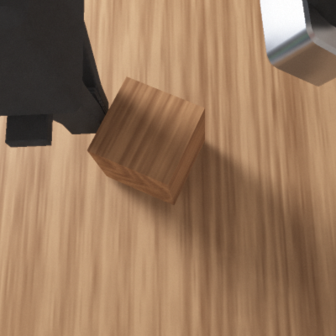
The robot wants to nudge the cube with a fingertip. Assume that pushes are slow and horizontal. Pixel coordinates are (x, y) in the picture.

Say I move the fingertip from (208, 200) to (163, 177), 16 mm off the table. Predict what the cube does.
It slides, and turns clockwise by about 15° (seen from above).
